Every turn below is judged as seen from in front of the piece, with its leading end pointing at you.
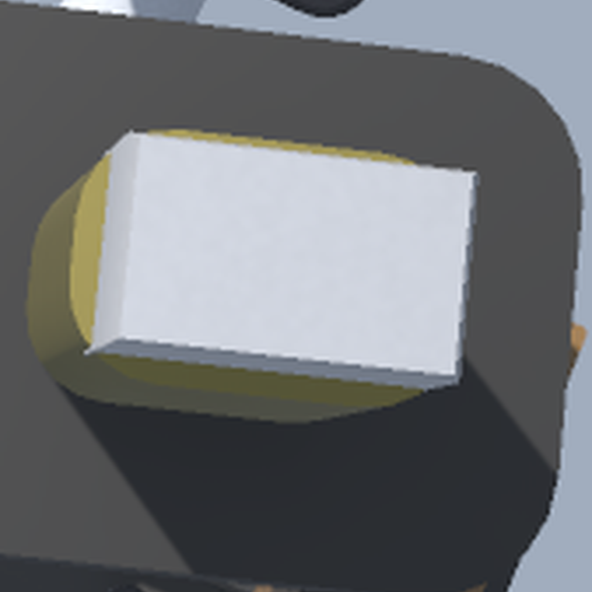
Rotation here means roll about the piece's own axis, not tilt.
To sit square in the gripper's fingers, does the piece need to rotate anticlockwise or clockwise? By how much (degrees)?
clockwise, 17.2°
